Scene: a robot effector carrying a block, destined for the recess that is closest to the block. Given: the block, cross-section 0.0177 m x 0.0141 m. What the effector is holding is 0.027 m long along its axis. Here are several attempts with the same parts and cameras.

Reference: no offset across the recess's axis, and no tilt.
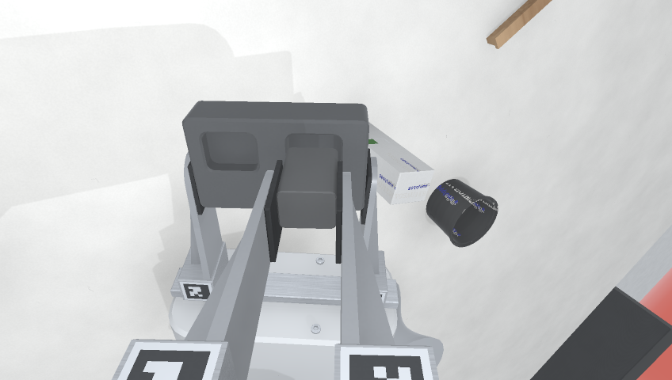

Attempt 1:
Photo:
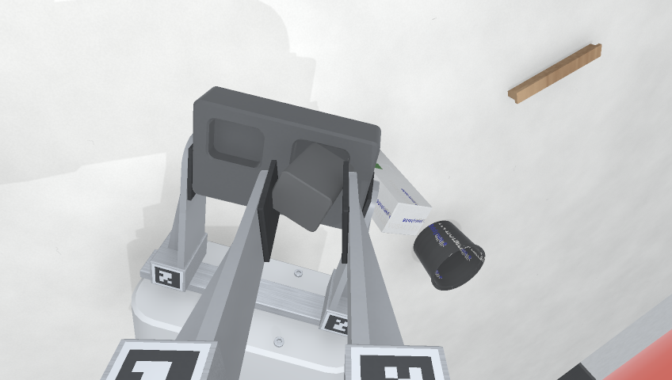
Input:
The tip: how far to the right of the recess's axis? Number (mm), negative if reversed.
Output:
2.8
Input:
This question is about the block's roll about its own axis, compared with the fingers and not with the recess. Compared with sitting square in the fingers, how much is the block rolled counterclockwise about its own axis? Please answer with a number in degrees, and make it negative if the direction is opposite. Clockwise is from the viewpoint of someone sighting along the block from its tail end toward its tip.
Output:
-27
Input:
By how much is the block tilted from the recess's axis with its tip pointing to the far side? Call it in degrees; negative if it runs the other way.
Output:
2
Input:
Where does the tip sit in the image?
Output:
[325, 169]
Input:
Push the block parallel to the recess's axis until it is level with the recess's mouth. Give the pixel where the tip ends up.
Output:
[326, 166]
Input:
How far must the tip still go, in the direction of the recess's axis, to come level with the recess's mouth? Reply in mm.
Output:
1.8 mm
